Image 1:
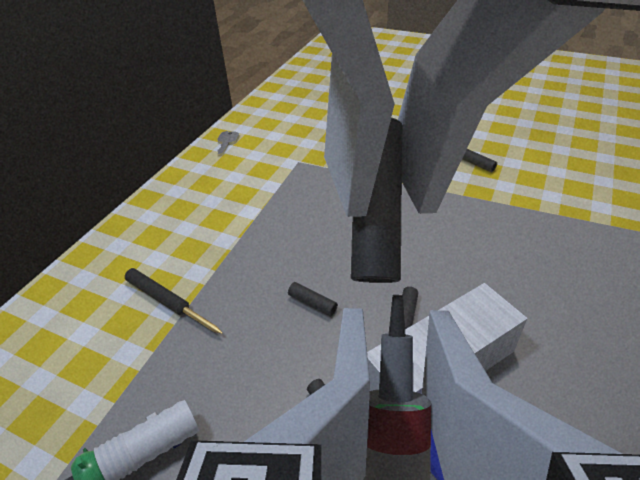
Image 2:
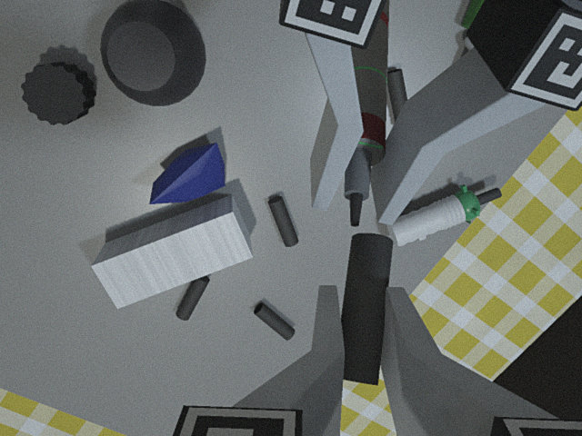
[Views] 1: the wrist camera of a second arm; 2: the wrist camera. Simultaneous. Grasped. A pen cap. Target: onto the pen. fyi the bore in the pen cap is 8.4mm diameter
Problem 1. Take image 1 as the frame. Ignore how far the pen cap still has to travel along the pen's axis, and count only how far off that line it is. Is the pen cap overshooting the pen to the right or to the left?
left
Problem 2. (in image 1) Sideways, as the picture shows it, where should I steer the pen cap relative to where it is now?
Further right
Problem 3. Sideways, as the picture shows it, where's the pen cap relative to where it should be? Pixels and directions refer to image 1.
Too far left
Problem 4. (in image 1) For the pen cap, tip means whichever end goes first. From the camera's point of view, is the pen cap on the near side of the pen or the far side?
The near side.
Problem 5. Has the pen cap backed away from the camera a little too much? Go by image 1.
No
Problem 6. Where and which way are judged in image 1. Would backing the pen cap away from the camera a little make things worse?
No
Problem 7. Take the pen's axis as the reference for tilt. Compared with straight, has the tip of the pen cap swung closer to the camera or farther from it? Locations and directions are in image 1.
closer
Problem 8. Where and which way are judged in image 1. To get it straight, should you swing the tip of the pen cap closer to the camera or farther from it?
farther
